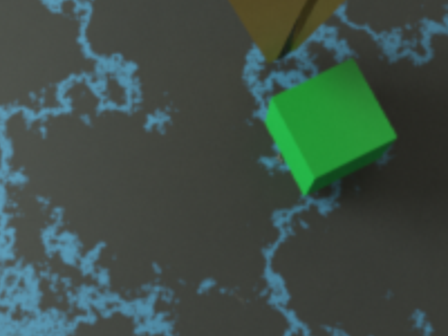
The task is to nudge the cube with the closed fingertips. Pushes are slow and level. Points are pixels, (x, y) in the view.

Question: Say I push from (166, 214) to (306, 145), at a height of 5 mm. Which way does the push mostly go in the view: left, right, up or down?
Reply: right

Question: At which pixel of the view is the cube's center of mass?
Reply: (327, 129)

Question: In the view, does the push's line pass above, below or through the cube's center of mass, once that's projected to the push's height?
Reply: Through it

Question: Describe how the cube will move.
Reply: It slides along with almost no turn.
